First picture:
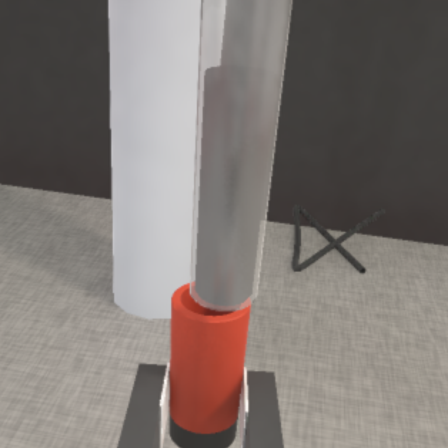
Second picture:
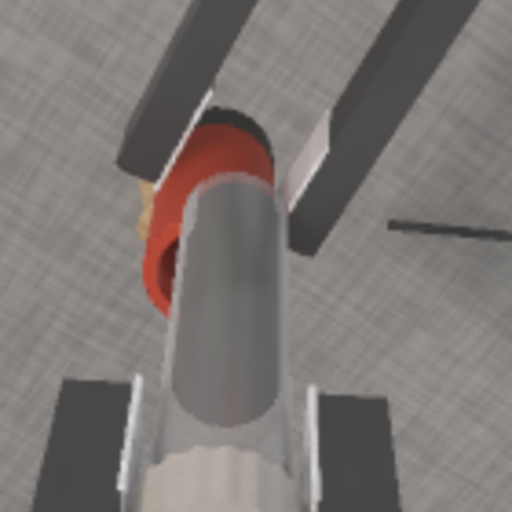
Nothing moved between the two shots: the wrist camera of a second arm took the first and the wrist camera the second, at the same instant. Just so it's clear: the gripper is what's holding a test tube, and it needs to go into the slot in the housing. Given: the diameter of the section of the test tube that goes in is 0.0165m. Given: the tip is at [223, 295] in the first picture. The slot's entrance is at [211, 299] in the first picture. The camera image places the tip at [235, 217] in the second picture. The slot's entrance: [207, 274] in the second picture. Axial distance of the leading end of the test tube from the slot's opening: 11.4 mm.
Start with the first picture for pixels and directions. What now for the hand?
Shift the test tube 3.0 mm left and 16.5 mm away from the camera. Then guide it straight in.
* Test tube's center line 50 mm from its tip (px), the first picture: [240, 73]
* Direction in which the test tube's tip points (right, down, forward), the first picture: [-0.05, 0.80, 0.60]
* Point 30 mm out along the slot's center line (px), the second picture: [199, 364]
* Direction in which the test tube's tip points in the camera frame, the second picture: [0.04, -0.48, 0.88]
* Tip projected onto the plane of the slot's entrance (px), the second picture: [236, 188]
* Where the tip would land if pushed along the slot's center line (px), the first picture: [220, 333]
